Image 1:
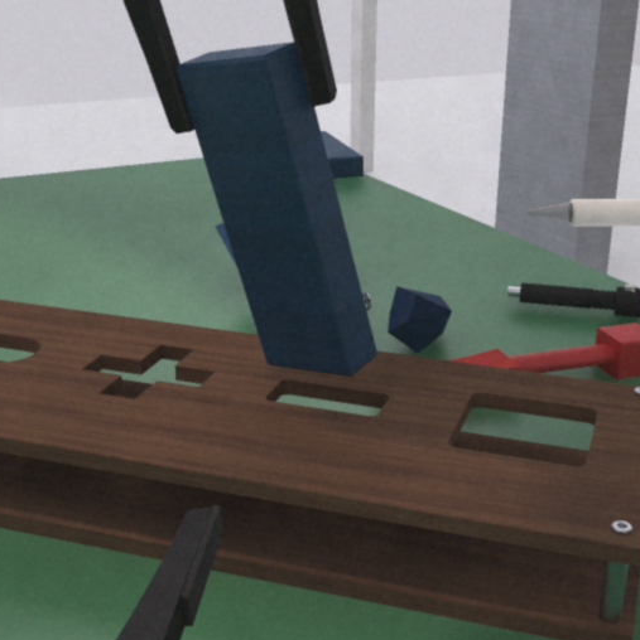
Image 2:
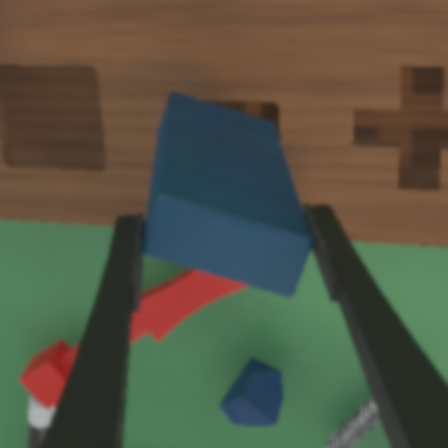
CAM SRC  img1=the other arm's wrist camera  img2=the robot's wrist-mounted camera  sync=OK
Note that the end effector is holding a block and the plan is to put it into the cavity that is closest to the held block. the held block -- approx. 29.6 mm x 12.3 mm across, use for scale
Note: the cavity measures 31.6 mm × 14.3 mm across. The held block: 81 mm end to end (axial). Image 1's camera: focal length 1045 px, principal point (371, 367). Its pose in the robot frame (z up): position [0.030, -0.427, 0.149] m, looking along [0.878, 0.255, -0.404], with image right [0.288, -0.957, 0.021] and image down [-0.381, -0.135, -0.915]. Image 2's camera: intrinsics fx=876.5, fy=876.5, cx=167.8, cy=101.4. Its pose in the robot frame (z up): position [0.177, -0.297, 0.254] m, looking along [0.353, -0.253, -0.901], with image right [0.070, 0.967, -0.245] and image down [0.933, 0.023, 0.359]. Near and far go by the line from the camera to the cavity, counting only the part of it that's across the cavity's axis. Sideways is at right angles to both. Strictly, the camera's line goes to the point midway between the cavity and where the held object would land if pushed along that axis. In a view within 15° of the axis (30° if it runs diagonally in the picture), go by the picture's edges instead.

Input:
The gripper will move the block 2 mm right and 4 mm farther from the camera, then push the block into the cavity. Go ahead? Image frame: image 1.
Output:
Not yet. Swing the block's tail end 14° right and 2° farther from the camera, pivoting on its tip. Turn it 20° counterclockwise, as seen from its tail end. Then make that move, and slide it straight in.
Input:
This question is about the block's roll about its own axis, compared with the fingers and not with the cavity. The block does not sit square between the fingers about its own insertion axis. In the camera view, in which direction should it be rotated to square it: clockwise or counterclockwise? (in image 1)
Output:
Counterclockwise
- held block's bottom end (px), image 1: (322, 361)
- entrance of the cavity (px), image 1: (327, 397)
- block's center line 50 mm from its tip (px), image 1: (271, 180)
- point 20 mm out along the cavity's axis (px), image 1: (328, 328)
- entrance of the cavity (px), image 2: (224, 123)
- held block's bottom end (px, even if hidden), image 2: (216, 126)
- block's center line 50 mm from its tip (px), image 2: (221, 190)
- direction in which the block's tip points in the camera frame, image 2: [0.03, -0.25, 0.97]
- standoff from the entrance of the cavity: 12 mm
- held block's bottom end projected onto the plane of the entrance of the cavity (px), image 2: (224, 110)
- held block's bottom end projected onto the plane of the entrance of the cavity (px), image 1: (322, 403)
